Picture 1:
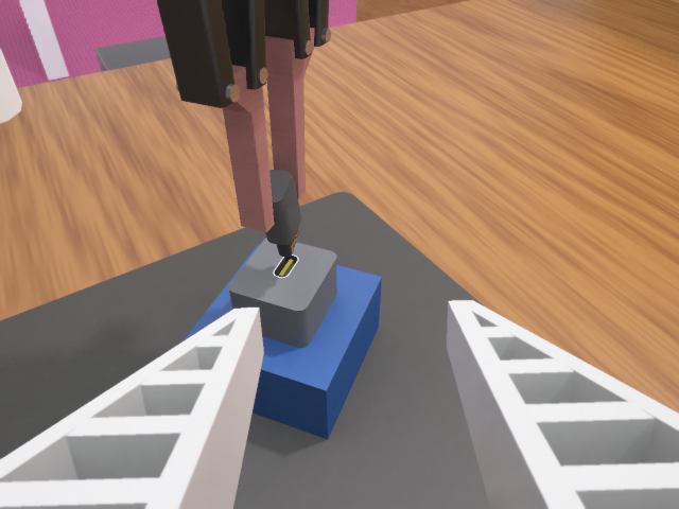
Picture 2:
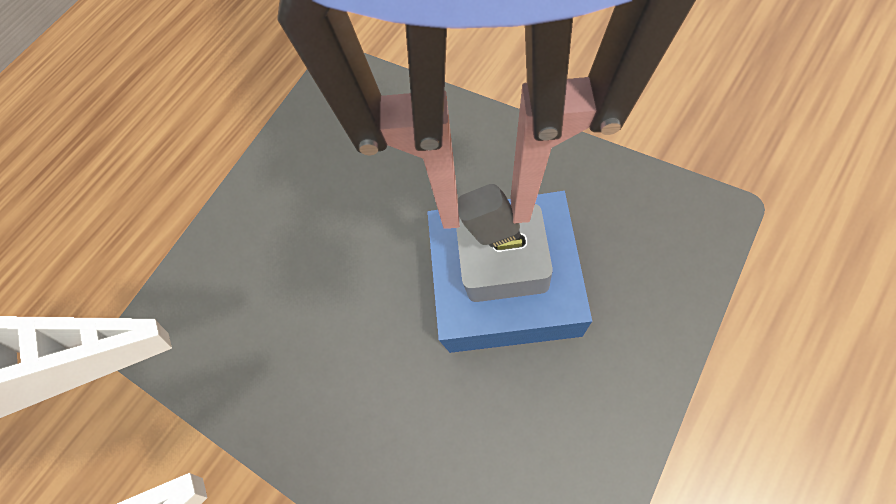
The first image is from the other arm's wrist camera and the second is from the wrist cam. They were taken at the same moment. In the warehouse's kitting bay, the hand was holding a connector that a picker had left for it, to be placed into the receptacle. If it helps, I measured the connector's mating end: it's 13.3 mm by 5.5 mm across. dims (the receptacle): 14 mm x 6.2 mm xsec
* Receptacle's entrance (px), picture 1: (286,265)
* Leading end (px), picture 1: (289,244)
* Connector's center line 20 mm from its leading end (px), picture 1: (280,210)
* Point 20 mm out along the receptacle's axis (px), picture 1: (282,228)
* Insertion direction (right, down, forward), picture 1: [0.00, 0.75, 0.66]
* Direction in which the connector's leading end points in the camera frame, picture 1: [0.09, 0.60, 0.80]
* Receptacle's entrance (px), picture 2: (509,242)
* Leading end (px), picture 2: (503,237)
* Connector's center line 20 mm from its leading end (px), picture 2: (489,217)
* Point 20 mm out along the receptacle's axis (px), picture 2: (508,223)
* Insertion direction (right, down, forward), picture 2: [0.14, 0.36, 0.92]
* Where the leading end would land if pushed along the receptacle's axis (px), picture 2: (505,250)
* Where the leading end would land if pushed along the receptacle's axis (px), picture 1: (291,271)
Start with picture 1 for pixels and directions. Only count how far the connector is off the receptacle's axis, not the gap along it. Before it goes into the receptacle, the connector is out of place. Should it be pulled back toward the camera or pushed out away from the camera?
Pushed out
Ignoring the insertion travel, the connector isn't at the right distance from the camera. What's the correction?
Move it farther from the camera.
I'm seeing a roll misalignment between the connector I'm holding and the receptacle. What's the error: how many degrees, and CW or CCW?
8° CCW
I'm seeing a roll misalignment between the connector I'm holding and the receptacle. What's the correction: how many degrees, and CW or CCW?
8° CW
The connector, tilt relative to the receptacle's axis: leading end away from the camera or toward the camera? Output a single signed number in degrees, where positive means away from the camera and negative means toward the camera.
11
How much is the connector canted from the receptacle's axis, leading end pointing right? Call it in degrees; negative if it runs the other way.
6
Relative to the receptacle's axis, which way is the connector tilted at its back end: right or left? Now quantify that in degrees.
6° left
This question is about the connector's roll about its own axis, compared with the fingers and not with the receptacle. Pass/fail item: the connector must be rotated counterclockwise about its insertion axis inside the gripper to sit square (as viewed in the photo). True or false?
False
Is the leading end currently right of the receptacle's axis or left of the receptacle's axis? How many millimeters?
2.0 mm right
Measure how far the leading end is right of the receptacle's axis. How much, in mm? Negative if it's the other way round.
2.0
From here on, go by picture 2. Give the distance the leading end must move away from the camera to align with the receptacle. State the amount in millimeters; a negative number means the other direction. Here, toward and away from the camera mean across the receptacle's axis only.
3.7
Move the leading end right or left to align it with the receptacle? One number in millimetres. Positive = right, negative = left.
2.1
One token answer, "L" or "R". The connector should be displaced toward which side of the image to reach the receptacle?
R
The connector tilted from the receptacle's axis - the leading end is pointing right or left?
Right
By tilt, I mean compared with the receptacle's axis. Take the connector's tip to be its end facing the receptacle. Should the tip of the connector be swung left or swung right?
It should be swung left.
